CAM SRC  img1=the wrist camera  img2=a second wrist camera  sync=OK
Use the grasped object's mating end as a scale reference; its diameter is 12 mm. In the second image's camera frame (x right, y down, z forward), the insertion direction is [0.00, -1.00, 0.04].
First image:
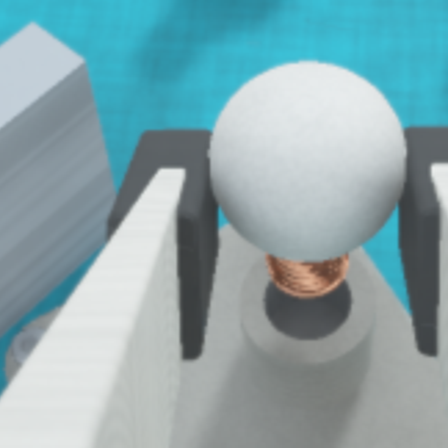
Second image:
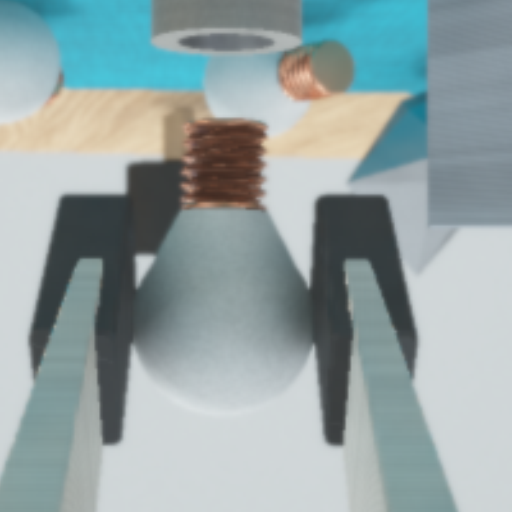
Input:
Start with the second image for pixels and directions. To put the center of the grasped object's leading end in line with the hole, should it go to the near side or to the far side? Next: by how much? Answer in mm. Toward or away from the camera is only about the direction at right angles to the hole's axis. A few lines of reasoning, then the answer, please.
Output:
The second image: leading end at (226, 123), hole at (226, 42)
The first image: leading end at (307, 261), hole at (307, 299)
Let g be the gap along the axis, d the offset away from the second image's camera, and s the offset to the right in the second image
s ≈ 0.0 mm
In the second image it looks 10.9 mm out along the axis: 0.98 g + 0.18 d = 10.9
In the first image it looks 5.4 mm out along the axis: 0.47 g + 0.88 d = 5.4
Solving: g = 11.1 mm, d = 0.2 mm
Answer: Near side, 0.2 mm
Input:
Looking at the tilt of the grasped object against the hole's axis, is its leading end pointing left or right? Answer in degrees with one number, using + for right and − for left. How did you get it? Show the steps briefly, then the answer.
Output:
Leading end at (226, 123)
30 mm back along its center line: (223, 346)
If it were straight, that would be at (225, 345)
The difference has a component of 2.1 px left
At about 7.46 px/mm, that's 2.1 / 7.46 = 0.3 mm
Its rear end leans asin(0.3 / 30) = 1° that way, so its leading end points right
Answer: 1
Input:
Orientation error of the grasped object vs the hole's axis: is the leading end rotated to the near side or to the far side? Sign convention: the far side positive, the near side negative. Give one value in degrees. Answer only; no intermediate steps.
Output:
3
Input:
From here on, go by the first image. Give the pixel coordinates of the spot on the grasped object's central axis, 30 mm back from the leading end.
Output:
(308, 147)
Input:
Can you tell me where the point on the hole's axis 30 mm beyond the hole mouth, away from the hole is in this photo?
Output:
(306, 189)
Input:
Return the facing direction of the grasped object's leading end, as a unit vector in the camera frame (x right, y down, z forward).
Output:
[-0.04, 0.59, 0.80]
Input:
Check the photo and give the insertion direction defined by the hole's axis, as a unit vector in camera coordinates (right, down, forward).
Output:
[-0.03, 0.63, 0.78]
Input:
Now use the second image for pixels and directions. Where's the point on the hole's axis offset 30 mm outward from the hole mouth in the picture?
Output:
(225, 263)
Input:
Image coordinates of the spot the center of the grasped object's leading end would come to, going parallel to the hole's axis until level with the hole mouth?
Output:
(226, 42)
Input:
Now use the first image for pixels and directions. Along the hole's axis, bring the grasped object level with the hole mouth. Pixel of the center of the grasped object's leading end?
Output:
(307, 298)
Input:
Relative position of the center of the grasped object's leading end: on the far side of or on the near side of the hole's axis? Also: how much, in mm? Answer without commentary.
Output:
Far side, 0.2 mm
